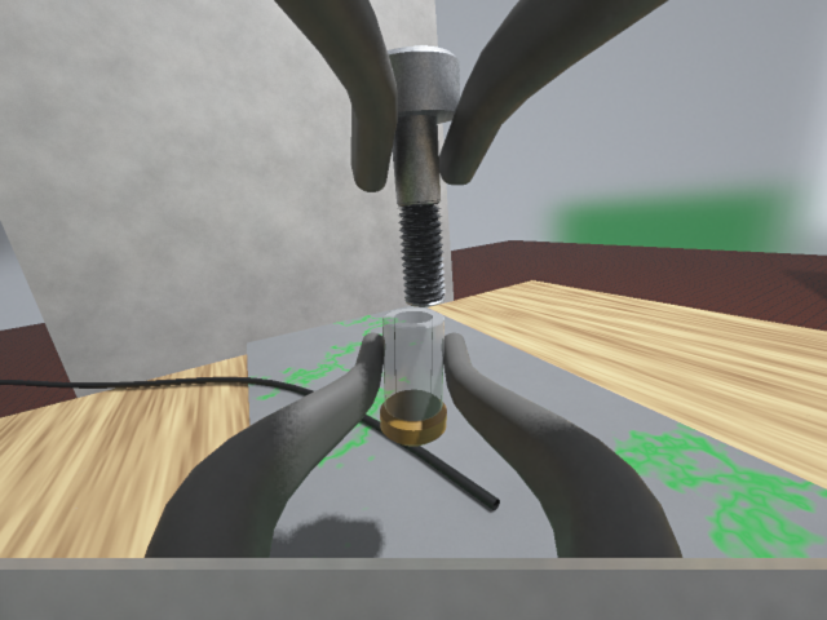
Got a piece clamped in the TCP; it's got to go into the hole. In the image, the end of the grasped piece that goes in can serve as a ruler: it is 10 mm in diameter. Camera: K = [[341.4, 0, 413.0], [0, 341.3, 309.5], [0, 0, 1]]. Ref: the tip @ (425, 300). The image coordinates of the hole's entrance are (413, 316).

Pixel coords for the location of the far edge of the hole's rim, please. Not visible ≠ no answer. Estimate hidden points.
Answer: (413, 311)

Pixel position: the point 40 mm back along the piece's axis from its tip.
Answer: (413, 113)

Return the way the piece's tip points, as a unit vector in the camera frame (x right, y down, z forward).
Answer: [0.07, 0.94, 0.35]

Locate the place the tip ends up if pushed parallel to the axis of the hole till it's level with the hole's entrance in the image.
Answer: (424, 331)

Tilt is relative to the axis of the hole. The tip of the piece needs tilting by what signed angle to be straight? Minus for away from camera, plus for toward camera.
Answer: +3°

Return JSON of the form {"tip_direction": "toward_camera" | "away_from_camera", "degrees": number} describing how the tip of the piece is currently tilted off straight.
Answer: {"tip_direction": "away_from_camera", "degrees": 3}

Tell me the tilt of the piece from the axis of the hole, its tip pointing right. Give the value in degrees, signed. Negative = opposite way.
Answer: 4

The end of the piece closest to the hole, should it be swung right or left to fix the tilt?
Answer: It should be swung left.

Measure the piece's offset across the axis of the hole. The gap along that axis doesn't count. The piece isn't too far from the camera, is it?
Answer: No, it isn't.

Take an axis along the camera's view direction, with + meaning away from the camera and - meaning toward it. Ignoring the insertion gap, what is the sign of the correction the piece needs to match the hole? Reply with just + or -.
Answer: +
